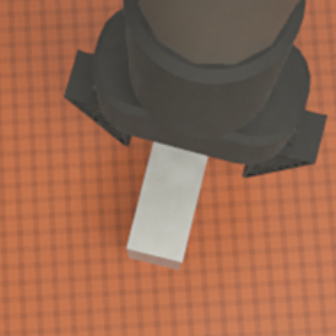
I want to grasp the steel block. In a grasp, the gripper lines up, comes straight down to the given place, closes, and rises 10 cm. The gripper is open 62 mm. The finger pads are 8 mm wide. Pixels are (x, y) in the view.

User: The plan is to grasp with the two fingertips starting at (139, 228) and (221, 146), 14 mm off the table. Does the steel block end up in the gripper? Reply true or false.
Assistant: false
